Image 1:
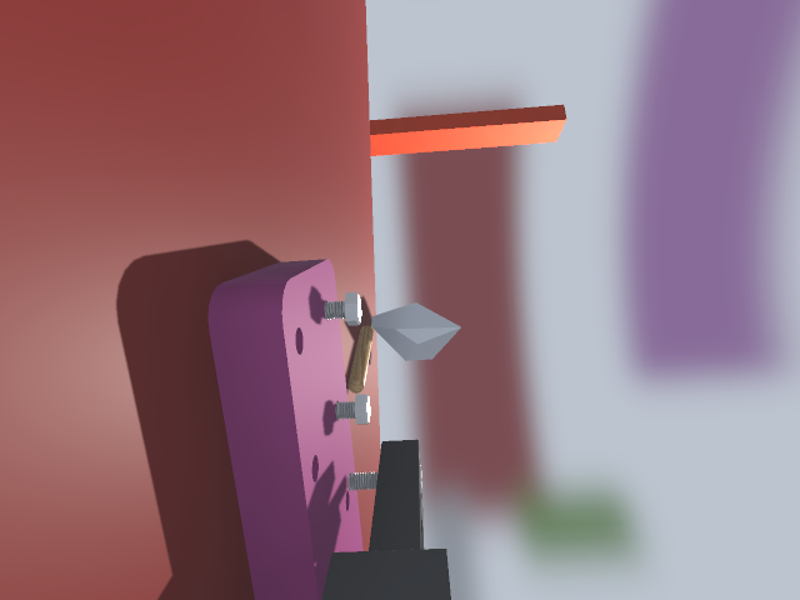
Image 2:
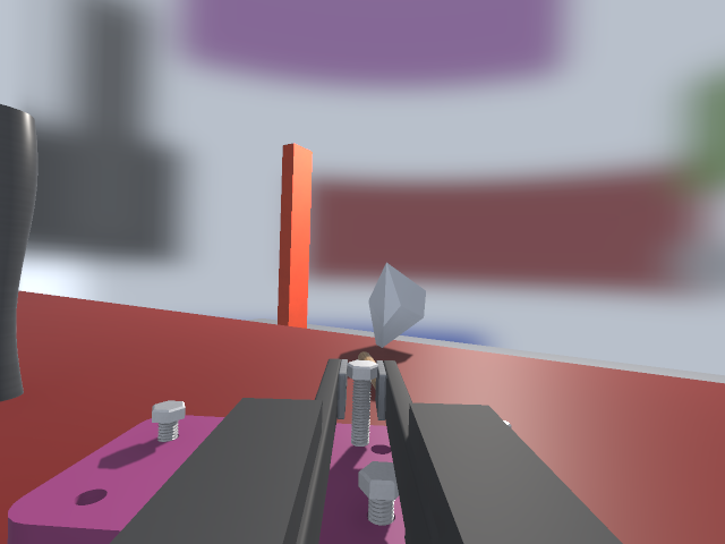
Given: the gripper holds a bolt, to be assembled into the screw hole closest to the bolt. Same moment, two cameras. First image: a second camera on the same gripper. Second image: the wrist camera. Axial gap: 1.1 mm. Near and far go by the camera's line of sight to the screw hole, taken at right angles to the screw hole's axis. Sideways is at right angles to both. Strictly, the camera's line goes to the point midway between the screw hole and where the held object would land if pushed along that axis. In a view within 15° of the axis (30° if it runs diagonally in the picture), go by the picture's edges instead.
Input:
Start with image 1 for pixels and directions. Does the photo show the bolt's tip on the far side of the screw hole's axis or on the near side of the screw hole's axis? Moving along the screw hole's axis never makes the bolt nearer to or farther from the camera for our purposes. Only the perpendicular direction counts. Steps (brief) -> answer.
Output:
Image 1: tip at (349, 481), screw hole at (347, 501)
Image 2: tip at (360, 442), screw hole at (381, 449)
Let g be the gap along the axis, d the offset away from image 1's camera, and s the offset downward in image 1
s ≈ -6.2 mm
In image 1 it looks 0.5 mm out along the axis: 0.98 g + 0.18 d = 0.5
In image 2 it looks -6.8 mm across the axis (right is positive): 0.57 d + 0.82 s = -6.8
Solving: g = 1.1 mm, d = -3.0 mm
Answer: Near side
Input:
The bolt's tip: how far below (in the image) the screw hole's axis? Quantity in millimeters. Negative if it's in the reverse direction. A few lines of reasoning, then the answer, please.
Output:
Tip at (349, 481), screw hole at (347, 501)
Gap along the axis ≈ 1.1 mm
Pushed straight in, it lands at (346, 481)
Its miss has a component of 19.3 px toward the top of the picture
Scale that way ≈ 3.1 px/mm
Offset = 19.3 / 3.1 = 6.2 mm
Answer: -6.2
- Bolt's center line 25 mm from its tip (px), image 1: (420, 478)
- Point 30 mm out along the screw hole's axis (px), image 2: (384, 354)
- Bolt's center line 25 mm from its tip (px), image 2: (362, 364)
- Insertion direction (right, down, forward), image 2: [-0.03, 1.00, 0.02]
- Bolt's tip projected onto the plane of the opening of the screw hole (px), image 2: (359, 446)
